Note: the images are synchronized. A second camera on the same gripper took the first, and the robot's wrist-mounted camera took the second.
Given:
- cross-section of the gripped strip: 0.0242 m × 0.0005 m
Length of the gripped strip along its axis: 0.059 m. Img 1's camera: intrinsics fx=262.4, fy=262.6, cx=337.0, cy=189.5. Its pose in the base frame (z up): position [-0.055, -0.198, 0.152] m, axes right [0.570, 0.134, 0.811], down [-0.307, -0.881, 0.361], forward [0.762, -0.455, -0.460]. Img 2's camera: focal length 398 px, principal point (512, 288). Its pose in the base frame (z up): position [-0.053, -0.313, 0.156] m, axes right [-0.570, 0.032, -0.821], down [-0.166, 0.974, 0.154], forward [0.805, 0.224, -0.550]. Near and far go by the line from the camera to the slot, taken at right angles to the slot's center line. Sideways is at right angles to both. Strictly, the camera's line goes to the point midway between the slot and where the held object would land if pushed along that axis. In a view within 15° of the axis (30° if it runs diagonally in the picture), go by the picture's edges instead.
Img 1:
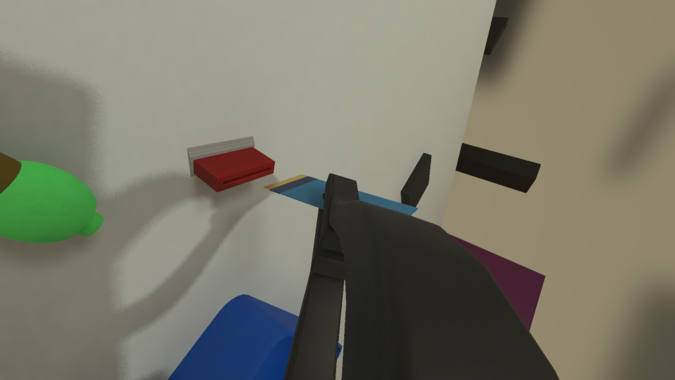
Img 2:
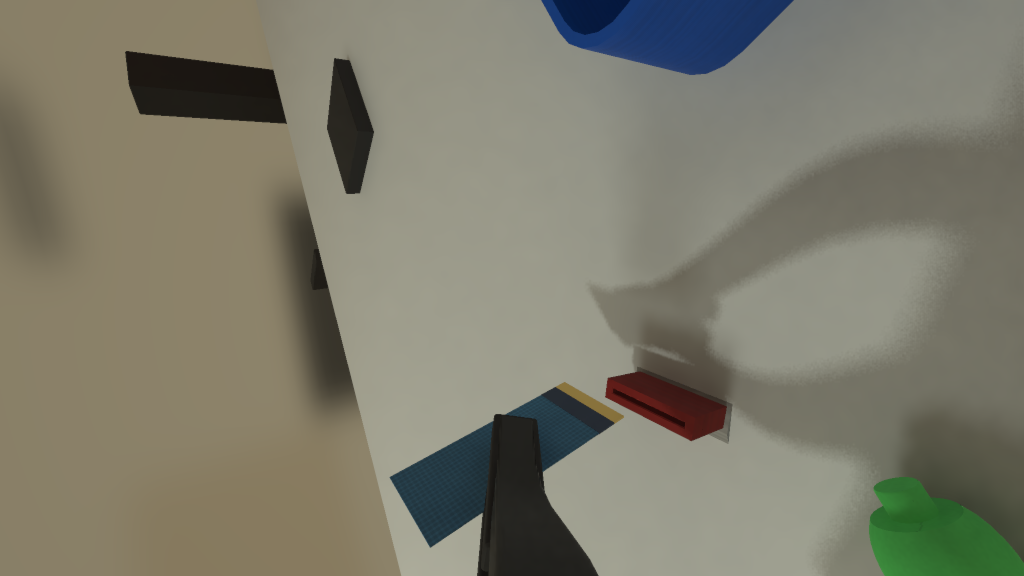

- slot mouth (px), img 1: (248, 175)
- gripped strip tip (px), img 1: (284, 180)
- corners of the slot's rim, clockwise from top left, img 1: (223, 182), (270, 167), (270, 170), (223, 185)
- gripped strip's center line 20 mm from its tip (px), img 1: (317, 191)
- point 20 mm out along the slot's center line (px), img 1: (279, 198)
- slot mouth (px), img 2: (645, 406)
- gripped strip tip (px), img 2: (592, 398)
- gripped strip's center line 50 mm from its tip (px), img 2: (443, 487)
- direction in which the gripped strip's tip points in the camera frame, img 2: [0.81, -0.28, 0.52]
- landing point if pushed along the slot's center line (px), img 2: (616, 392)
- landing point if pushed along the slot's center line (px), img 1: (267, 169)

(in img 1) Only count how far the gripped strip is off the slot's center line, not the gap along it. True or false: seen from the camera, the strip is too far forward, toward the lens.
False

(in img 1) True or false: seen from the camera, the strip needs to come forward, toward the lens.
True

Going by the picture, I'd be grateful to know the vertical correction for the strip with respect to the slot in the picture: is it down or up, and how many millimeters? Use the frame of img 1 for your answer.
Down, 7.2 mm

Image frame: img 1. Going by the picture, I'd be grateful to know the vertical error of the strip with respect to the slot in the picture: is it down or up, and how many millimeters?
Up, 7.2 mm

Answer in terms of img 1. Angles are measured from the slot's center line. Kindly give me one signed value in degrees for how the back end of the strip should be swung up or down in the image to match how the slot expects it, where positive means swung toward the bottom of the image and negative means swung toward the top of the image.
+12°

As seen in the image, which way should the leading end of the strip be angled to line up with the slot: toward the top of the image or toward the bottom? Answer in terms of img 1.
top

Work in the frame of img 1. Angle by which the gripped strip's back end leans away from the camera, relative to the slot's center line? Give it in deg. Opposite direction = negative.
-11

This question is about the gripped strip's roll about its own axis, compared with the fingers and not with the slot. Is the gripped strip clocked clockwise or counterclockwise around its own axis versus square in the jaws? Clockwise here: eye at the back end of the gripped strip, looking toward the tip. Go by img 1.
counterclockwise

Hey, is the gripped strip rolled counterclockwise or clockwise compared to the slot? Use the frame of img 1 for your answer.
clockwise

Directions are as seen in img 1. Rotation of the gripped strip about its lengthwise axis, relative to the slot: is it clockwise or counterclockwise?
clockwise

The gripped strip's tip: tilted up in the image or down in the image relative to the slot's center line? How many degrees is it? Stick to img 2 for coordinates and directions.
up, 13 degrees

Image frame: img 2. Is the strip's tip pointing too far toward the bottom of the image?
No
